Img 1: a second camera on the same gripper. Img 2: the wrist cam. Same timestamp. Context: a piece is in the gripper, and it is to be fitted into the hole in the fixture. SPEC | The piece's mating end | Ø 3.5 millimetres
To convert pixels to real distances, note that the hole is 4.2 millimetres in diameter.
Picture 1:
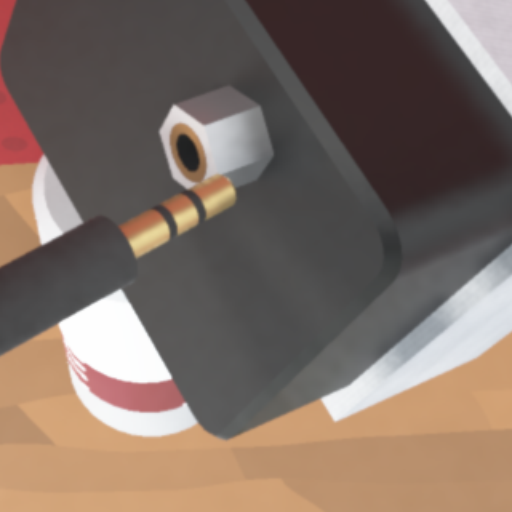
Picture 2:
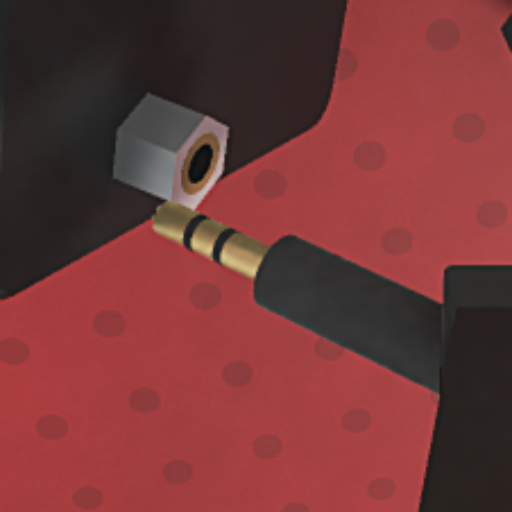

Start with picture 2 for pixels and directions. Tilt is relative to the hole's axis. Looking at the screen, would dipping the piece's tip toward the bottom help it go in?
Yes
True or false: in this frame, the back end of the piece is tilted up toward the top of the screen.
False
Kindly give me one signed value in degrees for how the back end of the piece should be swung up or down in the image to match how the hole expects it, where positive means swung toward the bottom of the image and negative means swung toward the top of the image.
-2°
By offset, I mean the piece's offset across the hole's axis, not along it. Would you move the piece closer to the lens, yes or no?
No
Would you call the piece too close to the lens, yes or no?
Yes
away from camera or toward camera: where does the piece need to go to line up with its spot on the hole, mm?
away from camera, 4 mm
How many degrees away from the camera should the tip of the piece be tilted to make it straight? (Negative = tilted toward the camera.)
-6°
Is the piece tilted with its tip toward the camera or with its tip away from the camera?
It's tilted 6° with its tip away from the camera.
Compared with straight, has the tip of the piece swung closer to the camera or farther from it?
farther
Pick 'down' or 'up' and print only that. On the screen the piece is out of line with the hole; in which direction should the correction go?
up
